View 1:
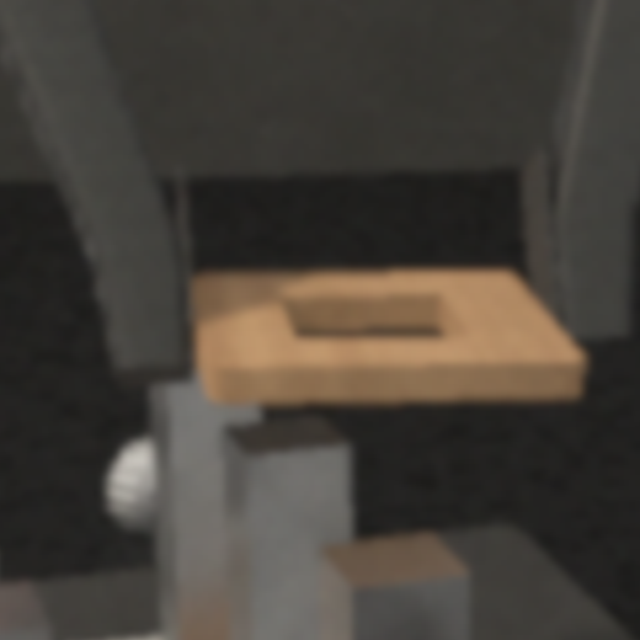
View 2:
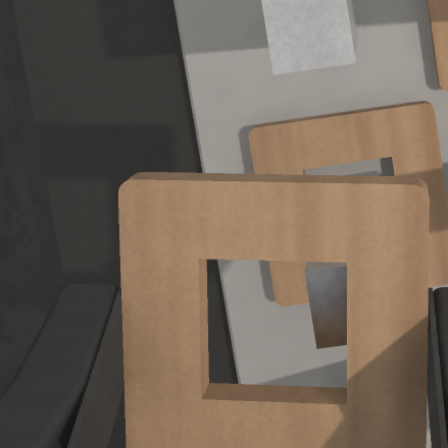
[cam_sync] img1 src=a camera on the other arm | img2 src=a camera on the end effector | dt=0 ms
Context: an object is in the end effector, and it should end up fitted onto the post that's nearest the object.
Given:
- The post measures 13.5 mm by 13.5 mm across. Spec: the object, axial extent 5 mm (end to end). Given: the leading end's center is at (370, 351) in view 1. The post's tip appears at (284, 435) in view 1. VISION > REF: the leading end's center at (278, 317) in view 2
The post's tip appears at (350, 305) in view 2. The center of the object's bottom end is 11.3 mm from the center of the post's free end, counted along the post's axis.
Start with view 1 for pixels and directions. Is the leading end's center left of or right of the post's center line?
right

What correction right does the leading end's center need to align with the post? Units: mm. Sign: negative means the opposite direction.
-11.1

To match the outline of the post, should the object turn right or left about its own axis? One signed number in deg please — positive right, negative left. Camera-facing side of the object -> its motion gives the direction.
9

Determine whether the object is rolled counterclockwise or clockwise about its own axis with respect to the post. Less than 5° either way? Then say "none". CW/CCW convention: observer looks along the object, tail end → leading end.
clockwise

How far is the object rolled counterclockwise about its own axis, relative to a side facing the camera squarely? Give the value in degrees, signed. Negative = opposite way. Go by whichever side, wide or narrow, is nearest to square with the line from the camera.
9

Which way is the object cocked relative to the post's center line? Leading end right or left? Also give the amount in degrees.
3° left

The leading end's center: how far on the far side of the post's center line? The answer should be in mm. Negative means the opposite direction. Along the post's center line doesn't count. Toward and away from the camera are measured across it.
-1.5

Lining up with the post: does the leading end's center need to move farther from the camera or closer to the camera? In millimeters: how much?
1.5 mm farther
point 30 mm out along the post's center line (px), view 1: (278, 205)
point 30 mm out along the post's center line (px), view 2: (347, 404)
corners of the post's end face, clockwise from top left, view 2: (304, 271), (385, 260), (396, 338), (316, 349)
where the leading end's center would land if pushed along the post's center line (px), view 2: (285, 288)
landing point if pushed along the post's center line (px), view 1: (371, 436)

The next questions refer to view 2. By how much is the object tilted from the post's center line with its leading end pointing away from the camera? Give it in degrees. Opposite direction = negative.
-1

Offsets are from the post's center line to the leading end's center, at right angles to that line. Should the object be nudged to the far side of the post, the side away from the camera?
Yes

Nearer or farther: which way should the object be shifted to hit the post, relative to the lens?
Farther
